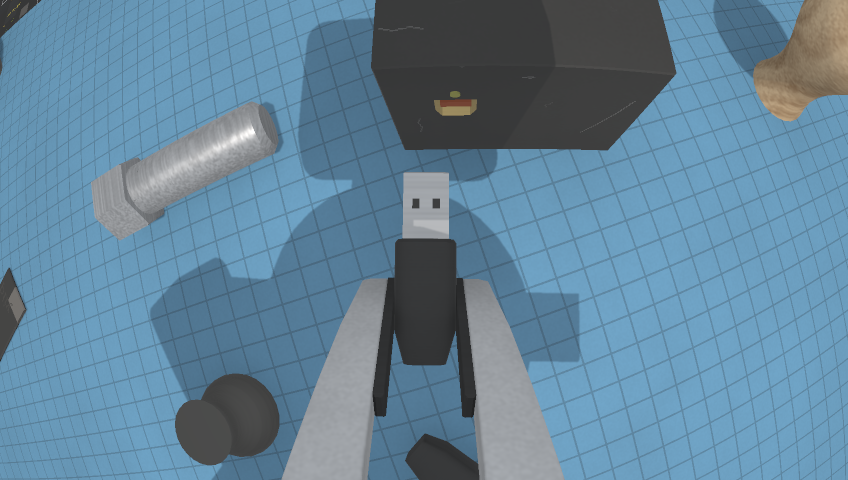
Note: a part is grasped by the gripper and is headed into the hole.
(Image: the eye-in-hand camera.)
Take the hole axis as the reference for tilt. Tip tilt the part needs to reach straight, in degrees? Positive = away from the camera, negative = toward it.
+2°
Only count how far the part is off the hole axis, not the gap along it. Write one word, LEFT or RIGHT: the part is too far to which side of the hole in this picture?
LEFT
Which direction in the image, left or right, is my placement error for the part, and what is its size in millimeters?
Left, 5.8 mm
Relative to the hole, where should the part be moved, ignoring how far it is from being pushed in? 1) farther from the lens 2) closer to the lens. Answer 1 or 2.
1
